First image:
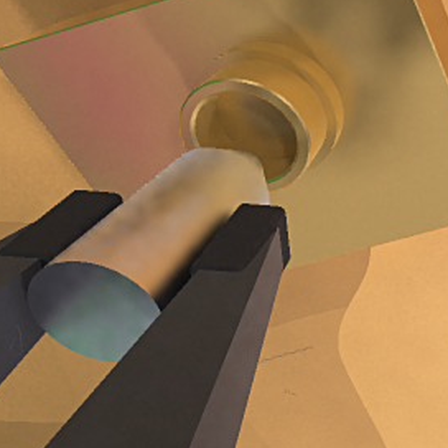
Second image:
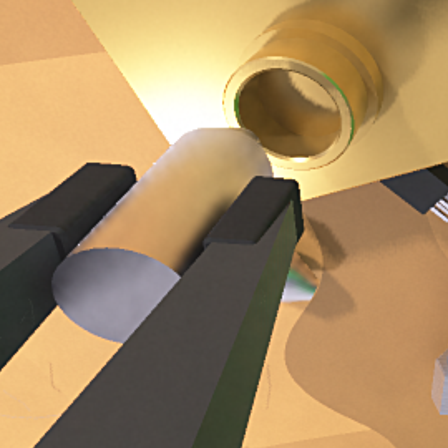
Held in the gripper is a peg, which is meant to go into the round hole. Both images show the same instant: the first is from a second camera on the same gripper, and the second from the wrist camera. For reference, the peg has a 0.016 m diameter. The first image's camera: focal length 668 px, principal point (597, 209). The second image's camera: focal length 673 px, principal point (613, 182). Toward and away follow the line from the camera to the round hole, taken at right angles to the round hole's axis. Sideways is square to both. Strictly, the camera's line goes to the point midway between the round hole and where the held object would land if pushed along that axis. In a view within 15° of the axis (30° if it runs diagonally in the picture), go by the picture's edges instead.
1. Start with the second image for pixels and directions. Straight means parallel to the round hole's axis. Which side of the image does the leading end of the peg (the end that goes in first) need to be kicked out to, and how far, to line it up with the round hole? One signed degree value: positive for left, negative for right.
-3°
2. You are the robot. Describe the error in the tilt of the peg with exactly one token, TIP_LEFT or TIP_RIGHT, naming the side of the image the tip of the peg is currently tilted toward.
TIP_LEFT
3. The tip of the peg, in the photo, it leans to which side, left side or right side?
left
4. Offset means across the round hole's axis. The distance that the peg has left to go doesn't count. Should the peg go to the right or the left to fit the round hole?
It should go to the right.
